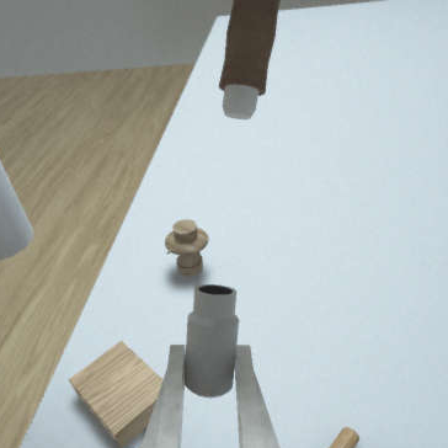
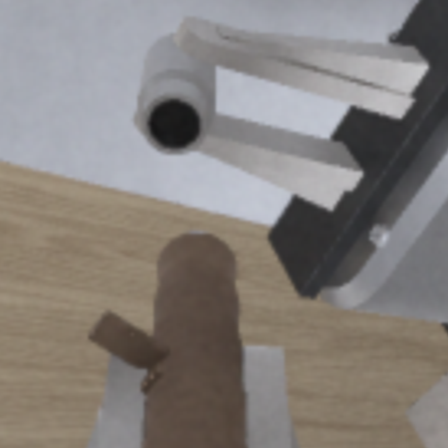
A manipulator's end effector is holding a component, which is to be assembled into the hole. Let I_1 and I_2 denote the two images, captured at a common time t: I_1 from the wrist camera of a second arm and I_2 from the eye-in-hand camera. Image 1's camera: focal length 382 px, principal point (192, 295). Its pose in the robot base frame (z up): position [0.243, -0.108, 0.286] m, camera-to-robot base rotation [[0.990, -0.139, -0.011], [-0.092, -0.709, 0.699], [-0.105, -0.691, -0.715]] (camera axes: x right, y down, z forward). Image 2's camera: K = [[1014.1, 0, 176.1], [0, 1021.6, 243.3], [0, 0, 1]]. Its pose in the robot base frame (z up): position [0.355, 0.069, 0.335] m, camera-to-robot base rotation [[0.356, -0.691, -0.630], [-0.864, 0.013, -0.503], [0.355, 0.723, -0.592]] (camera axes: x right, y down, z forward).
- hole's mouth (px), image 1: (215, 290)
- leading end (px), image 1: (237, 116)
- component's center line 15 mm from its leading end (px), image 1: (248, 49)
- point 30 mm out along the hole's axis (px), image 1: (223, 185)
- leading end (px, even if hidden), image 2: (197, 251)
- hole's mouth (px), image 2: (174, 124)
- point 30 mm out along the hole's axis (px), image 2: (167, 197)
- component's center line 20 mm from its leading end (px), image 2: (196, 315)
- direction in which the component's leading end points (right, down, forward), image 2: [0.02, -0.41, 0.91]
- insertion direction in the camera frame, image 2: [0.04, -0.49, 0.87]
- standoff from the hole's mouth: 46.8 mm
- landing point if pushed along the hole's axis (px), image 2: (201, 126)
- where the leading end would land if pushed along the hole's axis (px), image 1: (222, 294)

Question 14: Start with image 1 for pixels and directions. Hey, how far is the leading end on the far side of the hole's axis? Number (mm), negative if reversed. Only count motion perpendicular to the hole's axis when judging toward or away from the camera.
-4.6

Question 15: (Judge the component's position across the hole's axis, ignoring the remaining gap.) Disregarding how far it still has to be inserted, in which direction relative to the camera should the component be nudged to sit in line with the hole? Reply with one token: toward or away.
away

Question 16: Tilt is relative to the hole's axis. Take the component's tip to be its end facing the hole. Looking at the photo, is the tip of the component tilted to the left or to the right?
To the left.

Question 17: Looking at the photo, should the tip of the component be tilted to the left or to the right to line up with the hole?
To the right.

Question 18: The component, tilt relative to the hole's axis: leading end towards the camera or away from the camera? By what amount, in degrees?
2° towards

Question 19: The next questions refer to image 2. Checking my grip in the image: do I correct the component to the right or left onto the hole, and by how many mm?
Left, 5.1 mm
